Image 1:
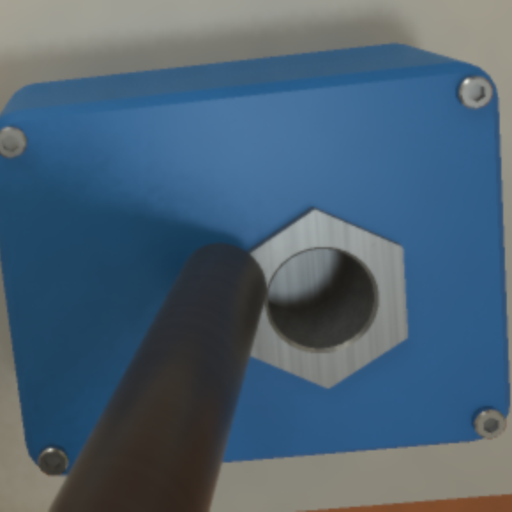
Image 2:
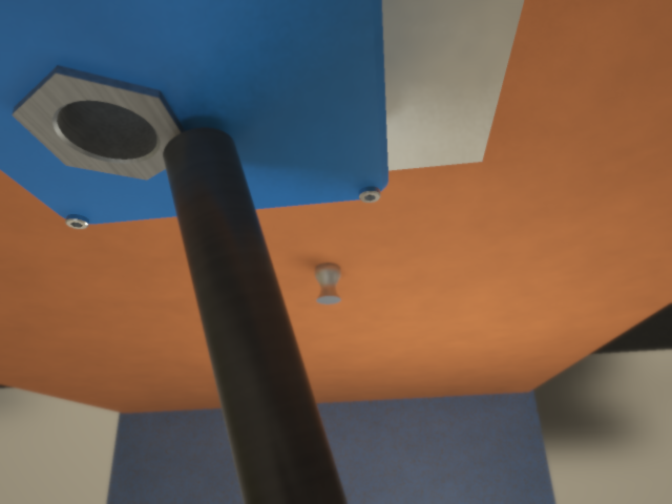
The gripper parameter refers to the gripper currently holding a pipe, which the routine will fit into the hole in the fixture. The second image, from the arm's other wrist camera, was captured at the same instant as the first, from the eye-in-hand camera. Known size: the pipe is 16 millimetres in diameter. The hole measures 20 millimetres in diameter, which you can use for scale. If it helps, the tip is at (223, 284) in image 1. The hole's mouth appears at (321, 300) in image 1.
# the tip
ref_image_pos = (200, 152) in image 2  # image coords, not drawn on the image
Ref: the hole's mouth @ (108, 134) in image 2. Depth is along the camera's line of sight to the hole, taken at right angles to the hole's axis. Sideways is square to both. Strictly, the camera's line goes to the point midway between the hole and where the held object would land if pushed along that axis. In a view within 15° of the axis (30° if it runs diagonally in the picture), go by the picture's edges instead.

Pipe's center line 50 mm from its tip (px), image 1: (164, 429)
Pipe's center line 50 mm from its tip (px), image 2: (258, 365)
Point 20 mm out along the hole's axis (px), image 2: (92, 215)
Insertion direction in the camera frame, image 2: [-0.04, -0.91, 0.42]
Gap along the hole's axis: 2.5 mm
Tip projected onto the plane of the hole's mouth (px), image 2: (201, 143)
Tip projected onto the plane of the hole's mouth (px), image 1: (221, 279)
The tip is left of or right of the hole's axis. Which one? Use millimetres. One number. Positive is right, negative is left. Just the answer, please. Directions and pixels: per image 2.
19.2
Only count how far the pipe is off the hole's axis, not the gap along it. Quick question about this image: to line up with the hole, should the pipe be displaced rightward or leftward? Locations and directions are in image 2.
It should be displaced leftward.
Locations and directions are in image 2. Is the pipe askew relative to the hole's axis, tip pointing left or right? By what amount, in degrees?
Left, 15°
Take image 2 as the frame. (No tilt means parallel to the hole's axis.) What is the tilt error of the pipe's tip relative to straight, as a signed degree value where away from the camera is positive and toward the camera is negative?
+7°
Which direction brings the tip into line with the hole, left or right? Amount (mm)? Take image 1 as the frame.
Right, 15.0 mm
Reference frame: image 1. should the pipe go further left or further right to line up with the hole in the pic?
further right
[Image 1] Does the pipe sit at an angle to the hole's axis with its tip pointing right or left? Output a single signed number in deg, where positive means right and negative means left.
15
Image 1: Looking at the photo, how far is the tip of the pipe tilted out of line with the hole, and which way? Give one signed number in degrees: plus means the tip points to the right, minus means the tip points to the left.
15°
